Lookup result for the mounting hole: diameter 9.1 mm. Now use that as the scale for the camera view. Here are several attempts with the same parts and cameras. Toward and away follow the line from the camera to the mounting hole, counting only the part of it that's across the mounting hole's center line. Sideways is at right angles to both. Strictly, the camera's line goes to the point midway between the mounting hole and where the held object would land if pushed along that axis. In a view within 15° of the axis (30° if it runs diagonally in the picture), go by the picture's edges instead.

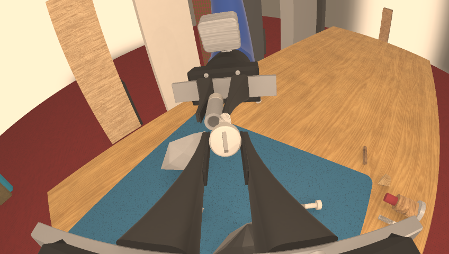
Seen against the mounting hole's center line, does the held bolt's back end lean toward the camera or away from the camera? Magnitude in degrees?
Toward, 14°

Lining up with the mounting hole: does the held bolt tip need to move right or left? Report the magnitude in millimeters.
Left, 7.9 mm

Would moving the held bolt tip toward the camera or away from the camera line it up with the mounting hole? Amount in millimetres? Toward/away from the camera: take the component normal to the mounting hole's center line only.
Away, 4.1 mm
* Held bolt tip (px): [225, 118]
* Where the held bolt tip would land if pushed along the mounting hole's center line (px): [225, 117]
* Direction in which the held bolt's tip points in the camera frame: [0.00, -0.25, 0.97]

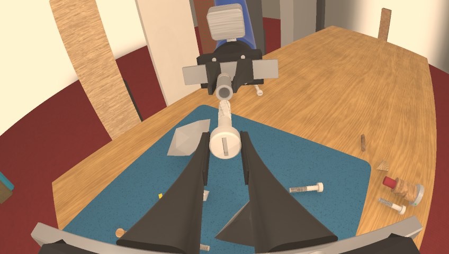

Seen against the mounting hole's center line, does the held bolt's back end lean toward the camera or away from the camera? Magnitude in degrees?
0°

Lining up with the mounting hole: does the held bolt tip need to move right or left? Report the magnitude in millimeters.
0.0 mm

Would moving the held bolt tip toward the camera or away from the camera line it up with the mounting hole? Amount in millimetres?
0.0 mm
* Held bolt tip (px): [224, 104]
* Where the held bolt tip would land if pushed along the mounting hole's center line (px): [224, 93]
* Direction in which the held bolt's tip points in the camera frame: [-0.01, -0.46, 0.89]

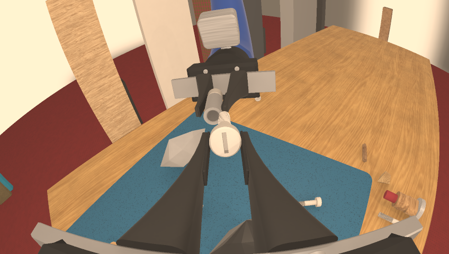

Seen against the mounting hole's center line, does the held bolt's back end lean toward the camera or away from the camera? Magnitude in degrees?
Toward, 12°

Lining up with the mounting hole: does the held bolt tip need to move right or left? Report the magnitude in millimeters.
Left, 8.1 mm

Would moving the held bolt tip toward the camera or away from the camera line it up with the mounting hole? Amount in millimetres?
Away, 1.9 mm
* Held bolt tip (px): [224, 116]
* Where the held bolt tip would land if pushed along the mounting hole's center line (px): [224, 114]
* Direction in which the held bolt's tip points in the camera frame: [-0.01, -0.28, 0.96]

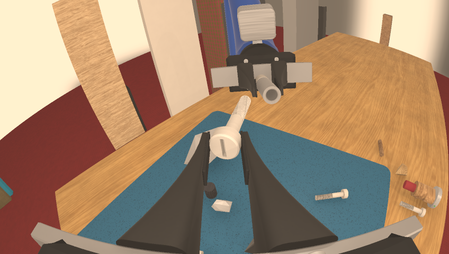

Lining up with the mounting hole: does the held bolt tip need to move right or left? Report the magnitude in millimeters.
Right, 18.6 mm
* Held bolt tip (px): [245, 100]
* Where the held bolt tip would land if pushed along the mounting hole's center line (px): [243, 95]
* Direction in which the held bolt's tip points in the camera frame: [0.28, -0.53, 0.80]

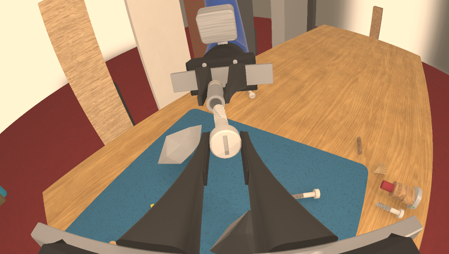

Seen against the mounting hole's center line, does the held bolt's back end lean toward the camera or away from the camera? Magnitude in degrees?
Toward, 4°

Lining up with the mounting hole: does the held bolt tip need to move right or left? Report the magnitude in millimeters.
Left, 1.9 mm

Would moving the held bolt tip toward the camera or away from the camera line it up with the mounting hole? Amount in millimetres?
Toward, 0.2 mm
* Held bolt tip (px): [218, 109]
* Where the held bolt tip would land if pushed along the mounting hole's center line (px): [218, 104]
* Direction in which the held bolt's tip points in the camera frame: [-0.09, -0.39, 0.91]

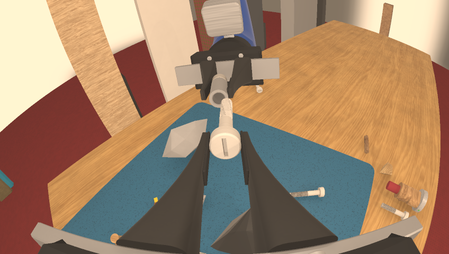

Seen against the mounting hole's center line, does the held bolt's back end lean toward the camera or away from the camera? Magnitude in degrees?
0°

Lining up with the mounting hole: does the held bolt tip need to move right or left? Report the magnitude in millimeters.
Left, 5.6 mm

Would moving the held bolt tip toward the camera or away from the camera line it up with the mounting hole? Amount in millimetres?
Toward, 0.3 mm
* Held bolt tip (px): [226, 103]
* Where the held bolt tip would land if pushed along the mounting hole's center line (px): [226, 99]
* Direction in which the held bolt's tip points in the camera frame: [0.02, -0.49, 0.87]

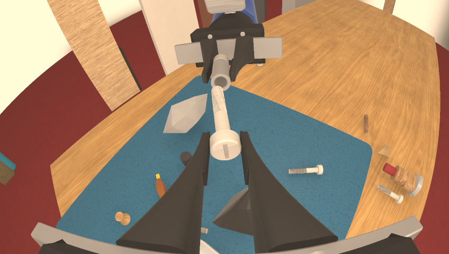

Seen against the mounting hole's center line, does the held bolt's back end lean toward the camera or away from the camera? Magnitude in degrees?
Away, 4°

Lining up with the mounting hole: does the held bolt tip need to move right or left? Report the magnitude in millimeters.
Right, 2.5 mm

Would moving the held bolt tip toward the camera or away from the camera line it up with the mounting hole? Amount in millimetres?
Toward, 0.5 mm
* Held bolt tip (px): [217, 90]
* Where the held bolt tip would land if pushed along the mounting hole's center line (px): [217, 83]
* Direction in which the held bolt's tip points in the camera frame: [-0.11, -0.68, 0.73]

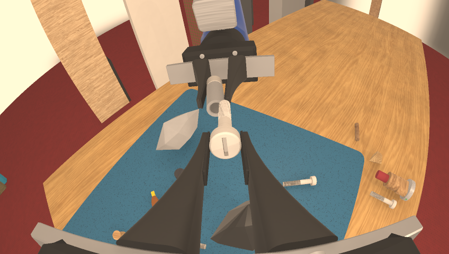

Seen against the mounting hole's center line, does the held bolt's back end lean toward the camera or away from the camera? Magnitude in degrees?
Toward, 9°

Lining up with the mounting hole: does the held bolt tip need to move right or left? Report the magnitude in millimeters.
Left, 6.1 mm

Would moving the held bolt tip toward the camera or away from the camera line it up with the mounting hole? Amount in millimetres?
Away, 3.3 mm
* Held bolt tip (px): [224, 104]
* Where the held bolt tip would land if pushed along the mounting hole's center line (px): [224, 103]
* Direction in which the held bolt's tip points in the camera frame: [-0.01, -0.46, 0.89]
